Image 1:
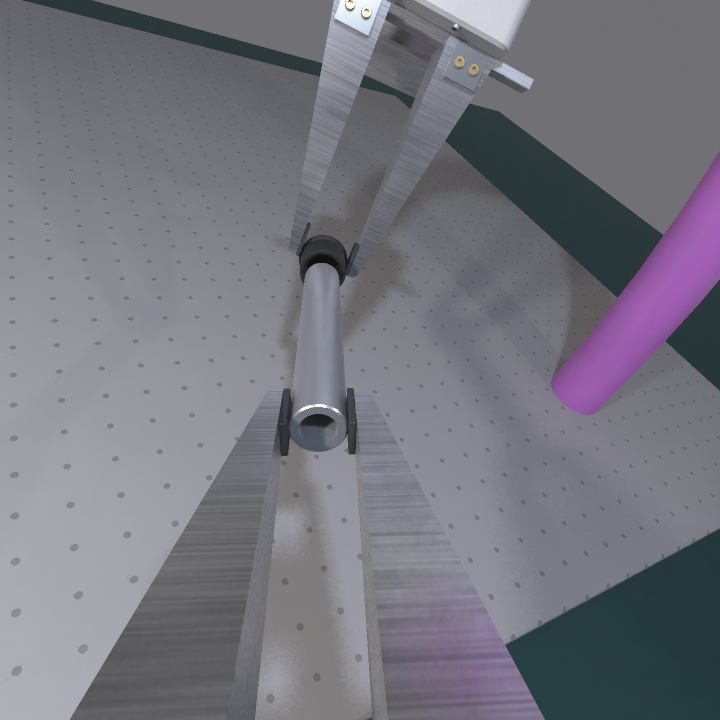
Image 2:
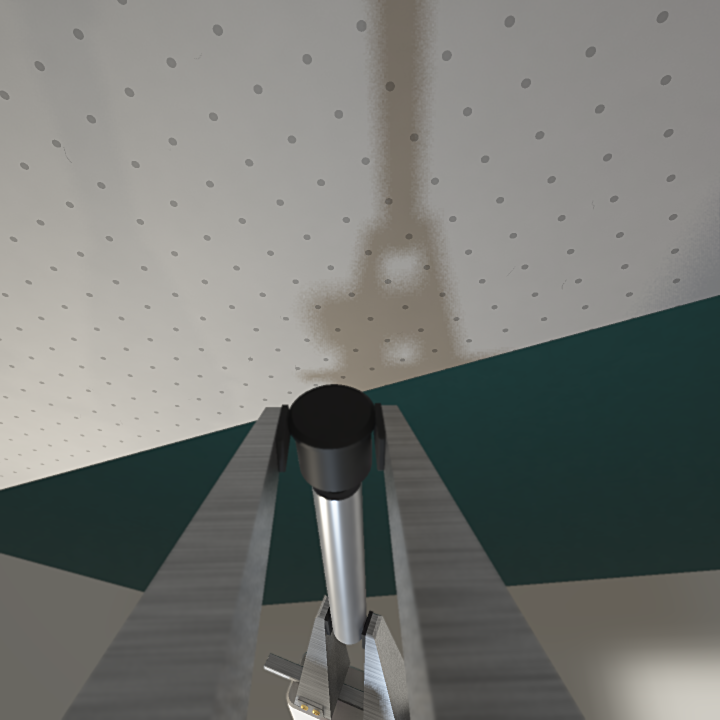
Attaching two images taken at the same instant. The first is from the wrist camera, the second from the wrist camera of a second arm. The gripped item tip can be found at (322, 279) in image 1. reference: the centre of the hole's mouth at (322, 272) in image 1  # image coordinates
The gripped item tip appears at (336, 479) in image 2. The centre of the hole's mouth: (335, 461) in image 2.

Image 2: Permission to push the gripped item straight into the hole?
Yes. It's lined up and straight, so push it straight in.
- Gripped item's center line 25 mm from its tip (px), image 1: (321, 298)
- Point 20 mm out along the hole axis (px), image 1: (322, 286)
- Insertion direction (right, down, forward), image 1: [-0.06, -0.50, 0.86]
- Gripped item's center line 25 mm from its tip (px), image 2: (340, 519)
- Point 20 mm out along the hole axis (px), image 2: (339, 496)
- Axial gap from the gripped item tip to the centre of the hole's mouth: 10 mm
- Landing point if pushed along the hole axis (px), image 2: (334, 461)
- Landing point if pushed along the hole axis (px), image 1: (322, 272)
